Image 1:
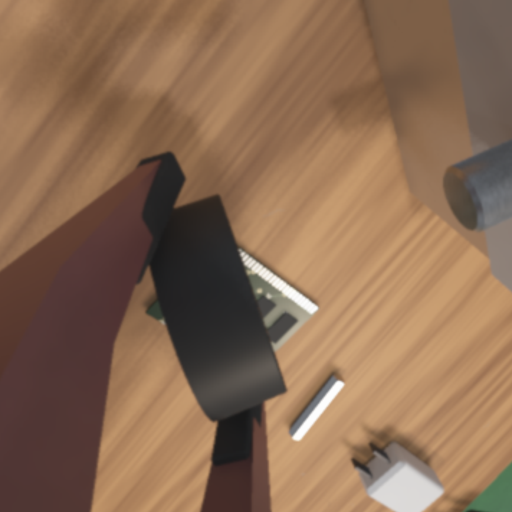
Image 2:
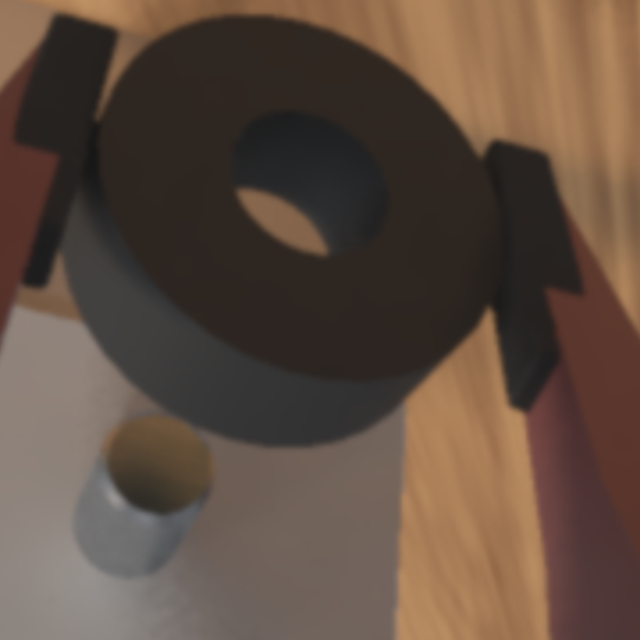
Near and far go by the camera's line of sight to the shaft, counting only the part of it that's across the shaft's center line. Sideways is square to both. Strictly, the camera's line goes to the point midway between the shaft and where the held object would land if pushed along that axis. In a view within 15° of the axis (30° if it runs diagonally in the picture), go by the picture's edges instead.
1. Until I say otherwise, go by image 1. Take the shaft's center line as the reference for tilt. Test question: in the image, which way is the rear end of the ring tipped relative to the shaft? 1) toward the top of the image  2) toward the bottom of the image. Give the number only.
1
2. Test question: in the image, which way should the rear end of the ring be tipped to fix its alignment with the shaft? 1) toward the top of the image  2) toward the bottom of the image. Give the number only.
2
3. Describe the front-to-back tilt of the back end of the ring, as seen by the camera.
Leaning toward the camera
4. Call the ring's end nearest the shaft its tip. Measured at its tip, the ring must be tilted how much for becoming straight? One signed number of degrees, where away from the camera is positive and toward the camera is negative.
-3°
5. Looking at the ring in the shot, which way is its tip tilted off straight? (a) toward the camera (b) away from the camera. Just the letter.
b
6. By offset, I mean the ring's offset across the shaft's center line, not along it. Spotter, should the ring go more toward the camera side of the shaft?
Yes
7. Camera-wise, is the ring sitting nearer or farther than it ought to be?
farther
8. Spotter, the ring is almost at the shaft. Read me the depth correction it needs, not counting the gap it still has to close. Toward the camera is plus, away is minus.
+1.5 mm
